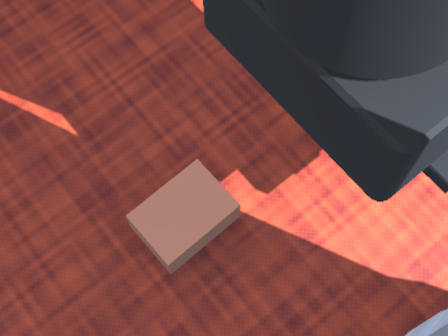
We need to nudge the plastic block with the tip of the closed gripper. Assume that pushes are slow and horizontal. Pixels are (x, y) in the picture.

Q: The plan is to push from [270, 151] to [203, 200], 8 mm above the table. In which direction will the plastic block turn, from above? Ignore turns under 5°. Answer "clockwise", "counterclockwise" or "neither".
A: neither
